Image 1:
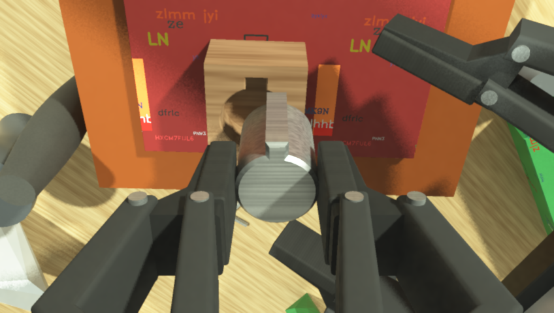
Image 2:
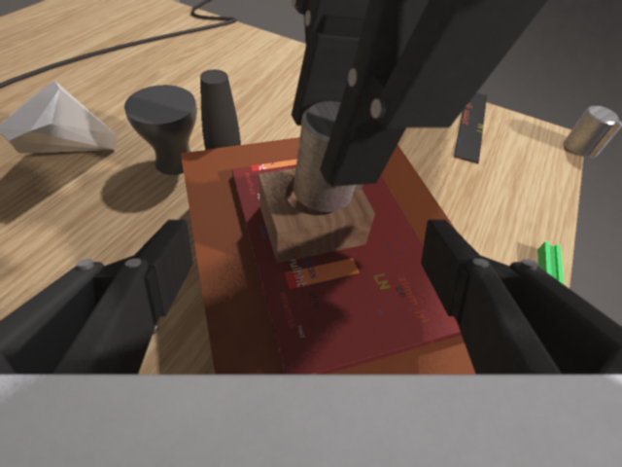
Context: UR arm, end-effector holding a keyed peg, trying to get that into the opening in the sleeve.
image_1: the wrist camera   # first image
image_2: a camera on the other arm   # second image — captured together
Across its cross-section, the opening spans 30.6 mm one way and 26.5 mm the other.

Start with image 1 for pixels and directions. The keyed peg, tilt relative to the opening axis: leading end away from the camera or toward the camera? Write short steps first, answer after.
If it were straight, the keyed peg would be seen about 32° from end-on
It's seen about 29° from end-on
Its tail end leans 32 - 29 = 3° toward the camera, so its leading end points away from the camera
Answer: away
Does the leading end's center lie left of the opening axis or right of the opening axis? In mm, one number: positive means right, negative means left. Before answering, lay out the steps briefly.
Leading end at (276, 133), opening at (255, 120)
Gap along the axis ≈ 8.8 mm
Pushed straight in, it lands at (276, 120)
Its miss has a component of 21.3 px right
Scale that way ≈ 2.65 px/mm
Offset = 21.3 / 2.65 = 8.0 mm
Answer: 8.0
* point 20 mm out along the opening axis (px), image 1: (253, 150)
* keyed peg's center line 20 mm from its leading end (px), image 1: (276, 163)
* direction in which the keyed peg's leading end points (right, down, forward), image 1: [0.00, -0.53, 0.85]
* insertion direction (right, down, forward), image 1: [0.00, -0.57, 0.82]
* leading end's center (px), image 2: (322, 191)
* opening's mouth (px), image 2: (315, 193)
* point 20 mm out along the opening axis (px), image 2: (319, 159)
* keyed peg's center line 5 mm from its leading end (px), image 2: (324, 183)
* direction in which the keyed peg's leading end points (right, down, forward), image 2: [-0.12, 0.64, 0.76]
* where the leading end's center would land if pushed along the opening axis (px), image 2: (320, 205)
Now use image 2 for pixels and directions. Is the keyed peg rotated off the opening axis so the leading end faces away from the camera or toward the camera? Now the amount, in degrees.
1° toward
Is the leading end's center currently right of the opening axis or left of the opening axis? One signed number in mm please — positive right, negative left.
3.2
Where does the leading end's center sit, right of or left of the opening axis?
right
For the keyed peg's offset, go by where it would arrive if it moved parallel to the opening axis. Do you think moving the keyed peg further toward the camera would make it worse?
Yes
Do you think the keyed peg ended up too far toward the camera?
Yes
